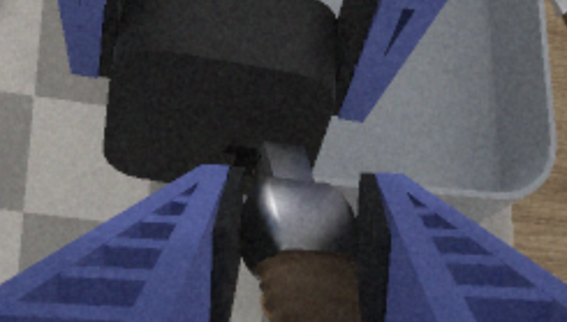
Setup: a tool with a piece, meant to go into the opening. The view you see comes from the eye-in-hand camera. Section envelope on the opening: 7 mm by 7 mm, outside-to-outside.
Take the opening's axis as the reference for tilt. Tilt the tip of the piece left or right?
Right
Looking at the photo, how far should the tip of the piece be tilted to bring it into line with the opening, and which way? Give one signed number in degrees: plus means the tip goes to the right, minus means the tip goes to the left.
16°
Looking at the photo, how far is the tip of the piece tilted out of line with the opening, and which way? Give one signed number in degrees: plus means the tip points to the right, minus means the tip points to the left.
-16°
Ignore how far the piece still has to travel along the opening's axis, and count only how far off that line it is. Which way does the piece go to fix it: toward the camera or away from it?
Away from the camera, 9.6 mm.
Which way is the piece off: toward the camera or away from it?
Toward the camera, 9.6 mm.
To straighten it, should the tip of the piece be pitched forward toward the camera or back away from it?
The tip should be pitched forward toward the camera.
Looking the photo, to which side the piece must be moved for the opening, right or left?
Left
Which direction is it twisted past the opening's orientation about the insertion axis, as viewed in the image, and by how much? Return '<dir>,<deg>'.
clockwise,12
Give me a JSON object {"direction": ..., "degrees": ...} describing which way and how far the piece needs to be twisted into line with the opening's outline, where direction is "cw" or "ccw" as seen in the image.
{"direction": "ccw", "degrees": 12}
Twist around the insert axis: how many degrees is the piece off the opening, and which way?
12°, clockwise
